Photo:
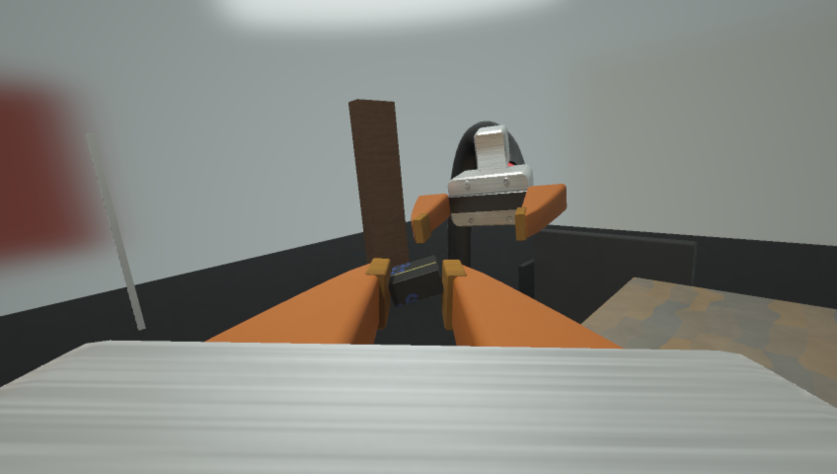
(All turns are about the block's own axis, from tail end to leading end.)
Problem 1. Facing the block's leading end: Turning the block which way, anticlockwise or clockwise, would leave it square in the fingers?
Anticlockwise
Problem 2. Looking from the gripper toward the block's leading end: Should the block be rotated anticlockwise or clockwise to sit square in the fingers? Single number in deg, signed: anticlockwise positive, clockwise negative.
-19
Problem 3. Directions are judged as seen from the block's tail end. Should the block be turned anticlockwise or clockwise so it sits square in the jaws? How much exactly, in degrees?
19° clockwise
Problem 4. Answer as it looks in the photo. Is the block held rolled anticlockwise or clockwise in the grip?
Anticlockwise
